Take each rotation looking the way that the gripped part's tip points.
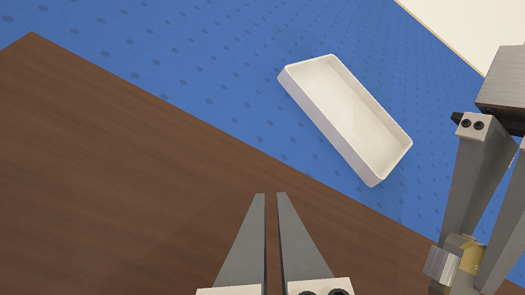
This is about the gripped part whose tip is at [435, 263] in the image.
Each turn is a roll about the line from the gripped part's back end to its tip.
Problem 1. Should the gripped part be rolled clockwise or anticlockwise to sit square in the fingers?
Anticlockwise
